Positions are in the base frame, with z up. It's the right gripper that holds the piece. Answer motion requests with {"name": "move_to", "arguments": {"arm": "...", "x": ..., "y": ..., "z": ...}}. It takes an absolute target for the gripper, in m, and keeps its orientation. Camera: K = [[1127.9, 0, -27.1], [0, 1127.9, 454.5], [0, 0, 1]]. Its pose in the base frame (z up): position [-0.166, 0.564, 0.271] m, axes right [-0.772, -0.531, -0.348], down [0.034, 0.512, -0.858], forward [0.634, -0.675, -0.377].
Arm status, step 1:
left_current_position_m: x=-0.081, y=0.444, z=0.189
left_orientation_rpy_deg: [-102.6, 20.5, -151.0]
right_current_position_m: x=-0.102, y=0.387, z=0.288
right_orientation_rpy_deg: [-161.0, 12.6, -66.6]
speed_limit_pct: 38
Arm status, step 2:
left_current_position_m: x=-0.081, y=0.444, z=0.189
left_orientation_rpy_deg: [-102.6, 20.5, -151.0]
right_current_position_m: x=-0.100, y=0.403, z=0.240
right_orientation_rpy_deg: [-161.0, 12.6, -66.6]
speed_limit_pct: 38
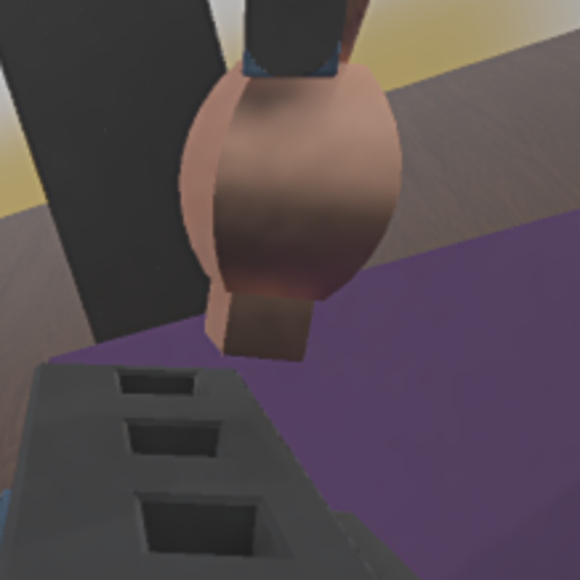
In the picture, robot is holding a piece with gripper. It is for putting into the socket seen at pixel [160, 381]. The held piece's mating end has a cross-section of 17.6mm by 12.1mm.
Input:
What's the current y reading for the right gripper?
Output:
0.403 m
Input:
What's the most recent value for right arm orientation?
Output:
[-161.0, 12.6, -66.6]
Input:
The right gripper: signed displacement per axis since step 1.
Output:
x=0.002, y=0.016, z=-0.048
